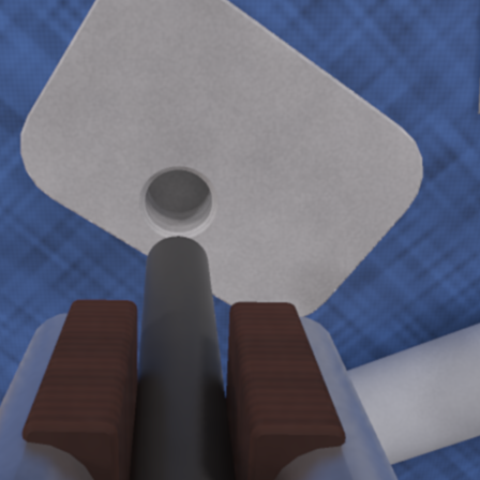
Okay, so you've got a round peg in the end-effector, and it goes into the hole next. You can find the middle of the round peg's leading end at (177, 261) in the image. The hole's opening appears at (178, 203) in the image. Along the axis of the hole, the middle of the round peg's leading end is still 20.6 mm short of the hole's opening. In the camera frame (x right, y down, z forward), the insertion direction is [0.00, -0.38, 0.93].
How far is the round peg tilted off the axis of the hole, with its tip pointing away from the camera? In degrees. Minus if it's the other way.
-1

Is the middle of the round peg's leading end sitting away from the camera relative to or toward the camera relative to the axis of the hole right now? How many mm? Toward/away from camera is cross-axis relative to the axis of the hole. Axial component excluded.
Away, 1.9 mm

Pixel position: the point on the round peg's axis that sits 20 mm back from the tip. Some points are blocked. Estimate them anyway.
(179, 333)

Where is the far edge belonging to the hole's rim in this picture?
(178, 234)

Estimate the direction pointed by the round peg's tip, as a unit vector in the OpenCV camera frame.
[-0.02, -0.39, 0.92]

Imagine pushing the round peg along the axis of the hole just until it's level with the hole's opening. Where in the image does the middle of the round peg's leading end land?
(178, 212)

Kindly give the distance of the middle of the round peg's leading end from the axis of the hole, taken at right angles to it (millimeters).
1.9 mm
